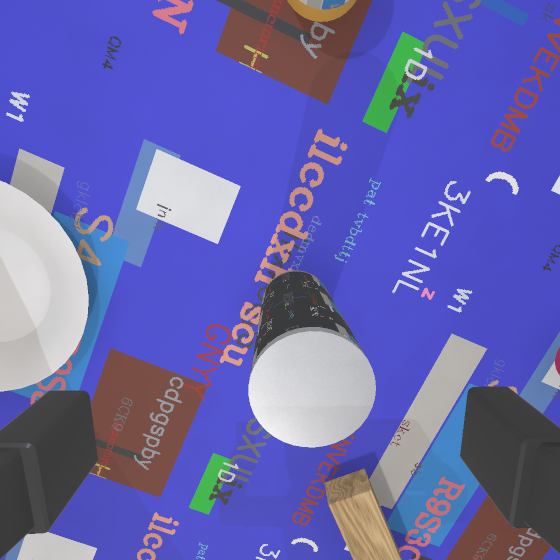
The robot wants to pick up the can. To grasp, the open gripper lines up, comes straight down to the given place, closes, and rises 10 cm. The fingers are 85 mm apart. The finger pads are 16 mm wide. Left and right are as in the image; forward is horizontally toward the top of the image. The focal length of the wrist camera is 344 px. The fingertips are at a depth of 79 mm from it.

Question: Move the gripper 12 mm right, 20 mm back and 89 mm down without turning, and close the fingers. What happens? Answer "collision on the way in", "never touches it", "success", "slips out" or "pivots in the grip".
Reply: success

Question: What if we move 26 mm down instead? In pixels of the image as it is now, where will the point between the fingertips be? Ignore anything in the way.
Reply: (278, 372)

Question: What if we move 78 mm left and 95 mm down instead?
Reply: (122, 307)
